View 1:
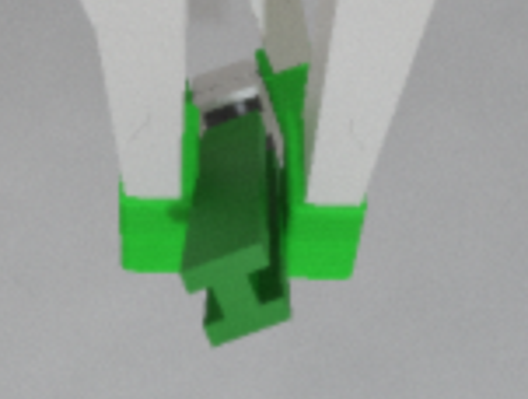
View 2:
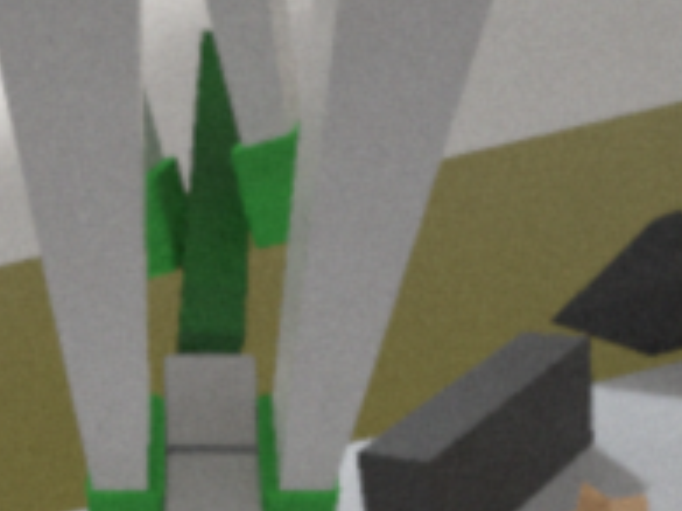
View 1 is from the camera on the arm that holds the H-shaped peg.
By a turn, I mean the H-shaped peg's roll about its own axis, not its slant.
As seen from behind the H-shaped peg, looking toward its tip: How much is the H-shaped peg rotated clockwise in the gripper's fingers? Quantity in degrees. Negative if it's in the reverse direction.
-24.9
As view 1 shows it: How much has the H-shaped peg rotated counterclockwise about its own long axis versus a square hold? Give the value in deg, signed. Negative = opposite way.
24.9
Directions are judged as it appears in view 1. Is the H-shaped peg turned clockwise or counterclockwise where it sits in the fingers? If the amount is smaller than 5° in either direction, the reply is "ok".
Counterclockwise
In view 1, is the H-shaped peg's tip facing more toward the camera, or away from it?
Away
